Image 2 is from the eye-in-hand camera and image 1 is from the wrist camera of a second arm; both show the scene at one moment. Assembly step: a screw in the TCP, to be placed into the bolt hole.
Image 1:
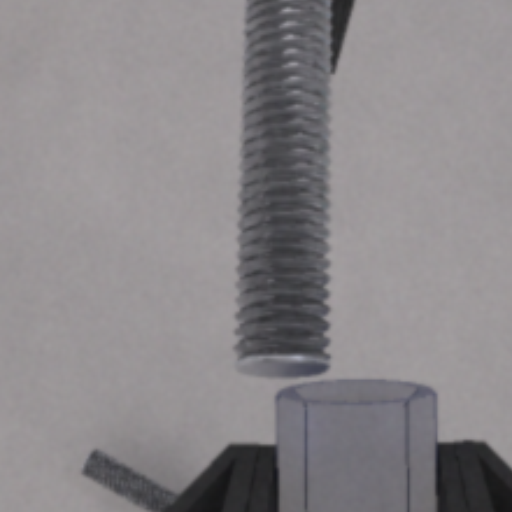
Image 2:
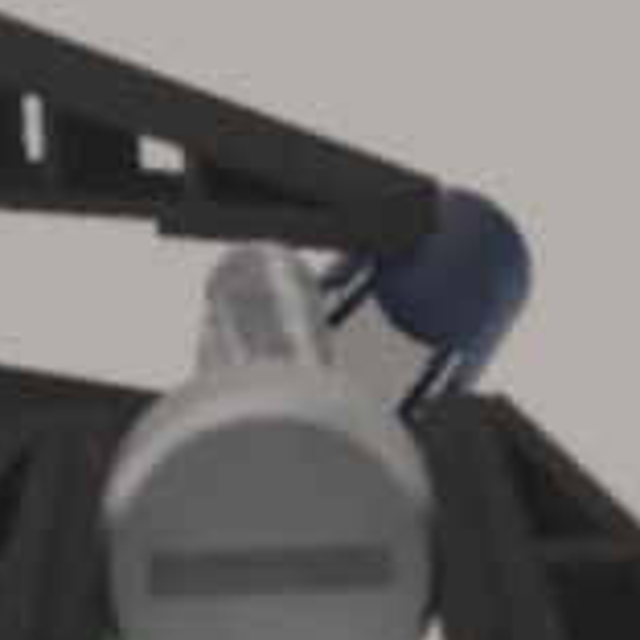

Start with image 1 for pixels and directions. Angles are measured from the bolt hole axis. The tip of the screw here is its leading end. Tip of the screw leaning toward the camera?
Yes
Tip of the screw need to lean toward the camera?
No
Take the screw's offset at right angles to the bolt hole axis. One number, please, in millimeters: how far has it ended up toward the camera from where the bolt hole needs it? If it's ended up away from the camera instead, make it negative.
+8.3 mm
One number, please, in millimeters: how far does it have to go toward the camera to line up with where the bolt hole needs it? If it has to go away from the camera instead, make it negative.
-8.3 mm
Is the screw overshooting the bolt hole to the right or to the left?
left
